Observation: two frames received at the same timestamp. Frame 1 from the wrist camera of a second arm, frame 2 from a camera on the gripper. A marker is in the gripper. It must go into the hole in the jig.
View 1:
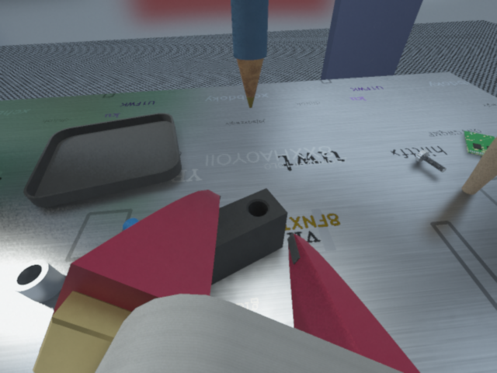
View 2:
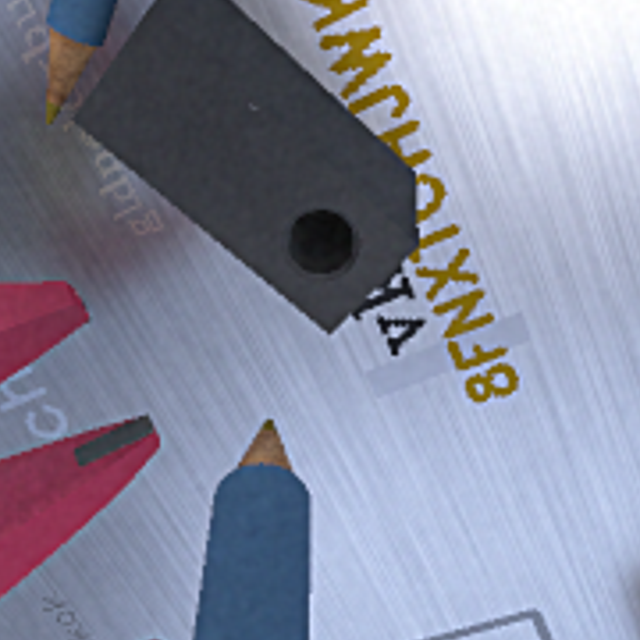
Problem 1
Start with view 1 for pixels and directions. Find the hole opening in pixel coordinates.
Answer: (258, 207)

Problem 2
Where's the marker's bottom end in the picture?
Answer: (250, 107)

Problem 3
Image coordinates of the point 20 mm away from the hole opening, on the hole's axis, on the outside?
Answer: (258, 188)

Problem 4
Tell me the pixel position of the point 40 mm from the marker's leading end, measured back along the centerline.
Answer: (249, 5)

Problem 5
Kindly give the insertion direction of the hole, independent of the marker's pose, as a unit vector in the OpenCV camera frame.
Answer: [0.03, 0.71, 0.71]

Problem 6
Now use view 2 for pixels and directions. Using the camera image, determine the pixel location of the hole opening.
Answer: (320, 245)

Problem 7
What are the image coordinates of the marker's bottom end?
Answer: (269, 422)

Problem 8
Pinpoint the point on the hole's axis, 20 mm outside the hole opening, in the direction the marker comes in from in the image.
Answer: (315, 283)

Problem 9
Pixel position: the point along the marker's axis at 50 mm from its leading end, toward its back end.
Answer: (252, 630)

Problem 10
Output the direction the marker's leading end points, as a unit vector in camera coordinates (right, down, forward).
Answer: [0.08, -0.62, 0.78]

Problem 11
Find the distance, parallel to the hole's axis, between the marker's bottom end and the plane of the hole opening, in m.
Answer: 0.0794 m

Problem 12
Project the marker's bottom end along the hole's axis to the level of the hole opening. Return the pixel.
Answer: (303, 232)

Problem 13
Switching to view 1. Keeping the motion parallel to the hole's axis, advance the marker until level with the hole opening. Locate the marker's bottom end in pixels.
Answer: (252, 210)

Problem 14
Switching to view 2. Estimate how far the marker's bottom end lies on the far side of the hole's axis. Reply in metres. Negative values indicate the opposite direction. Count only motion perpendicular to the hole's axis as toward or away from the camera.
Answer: -0.0021

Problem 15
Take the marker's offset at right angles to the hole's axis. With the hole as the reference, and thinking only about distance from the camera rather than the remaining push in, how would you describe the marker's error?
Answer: Closer to the camera than the target

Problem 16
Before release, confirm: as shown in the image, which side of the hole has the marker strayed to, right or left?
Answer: Left

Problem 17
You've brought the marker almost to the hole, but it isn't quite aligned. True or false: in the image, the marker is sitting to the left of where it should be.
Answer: True

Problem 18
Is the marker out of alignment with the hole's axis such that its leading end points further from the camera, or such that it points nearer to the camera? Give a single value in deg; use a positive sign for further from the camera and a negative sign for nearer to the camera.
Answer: 1

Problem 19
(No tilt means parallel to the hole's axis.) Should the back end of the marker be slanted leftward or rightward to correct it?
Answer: It should be slanted leftward.

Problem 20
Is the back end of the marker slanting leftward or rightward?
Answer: It slants rightward.

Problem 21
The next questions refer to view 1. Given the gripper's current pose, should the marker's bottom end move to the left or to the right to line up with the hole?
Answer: Right
